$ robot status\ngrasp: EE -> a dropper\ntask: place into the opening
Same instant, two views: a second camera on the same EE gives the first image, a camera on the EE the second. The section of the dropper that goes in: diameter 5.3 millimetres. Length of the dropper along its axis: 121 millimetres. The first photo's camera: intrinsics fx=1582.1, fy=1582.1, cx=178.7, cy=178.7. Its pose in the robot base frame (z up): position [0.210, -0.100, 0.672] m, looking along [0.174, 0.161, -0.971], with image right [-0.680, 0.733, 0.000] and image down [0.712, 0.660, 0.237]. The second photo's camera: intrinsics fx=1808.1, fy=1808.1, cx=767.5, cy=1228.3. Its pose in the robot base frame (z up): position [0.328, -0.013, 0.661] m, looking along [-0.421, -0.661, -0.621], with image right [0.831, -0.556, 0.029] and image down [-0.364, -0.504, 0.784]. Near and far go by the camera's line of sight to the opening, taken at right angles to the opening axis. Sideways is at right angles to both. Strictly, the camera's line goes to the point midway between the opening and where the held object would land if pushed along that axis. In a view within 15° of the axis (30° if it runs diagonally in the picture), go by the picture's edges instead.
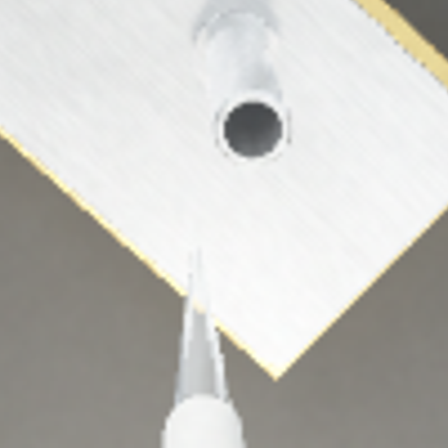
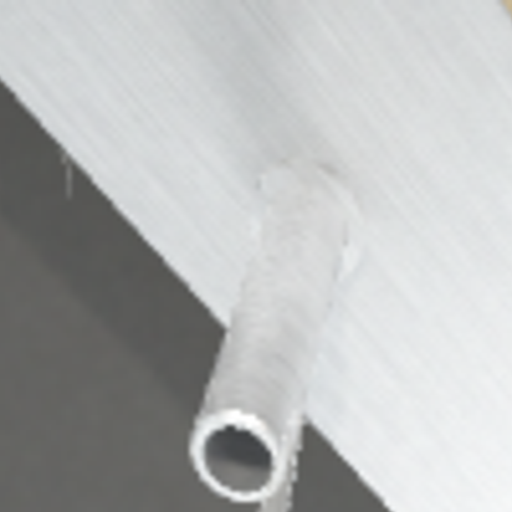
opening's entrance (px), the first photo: (252, 129)
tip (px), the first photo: (196, 249)
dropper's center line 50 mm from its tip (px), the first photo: (202, 410)
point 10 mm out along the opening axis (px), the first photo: (256, 147)
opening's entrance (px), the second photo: (238, 460)
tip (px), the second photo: (298, 417)
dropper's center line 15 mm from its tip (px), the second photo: (276, 502)
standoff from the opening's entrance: 11.2 mm
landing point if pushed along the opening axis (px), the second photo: (313, 360)
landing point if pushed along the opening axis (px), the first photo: (195, 224)
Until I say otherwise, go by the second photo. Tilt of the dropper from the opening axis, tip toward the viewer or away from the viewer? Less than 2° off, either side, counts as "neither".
neither
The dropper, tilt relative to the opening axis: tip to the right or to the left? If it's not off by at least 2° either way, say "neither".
neither
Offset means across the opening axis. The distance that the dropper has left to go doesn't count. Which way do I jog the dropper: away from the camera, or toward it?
away
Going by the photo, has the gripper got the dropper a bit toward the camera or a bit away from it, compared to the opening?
A bit toward the camera, 13.4 mm.
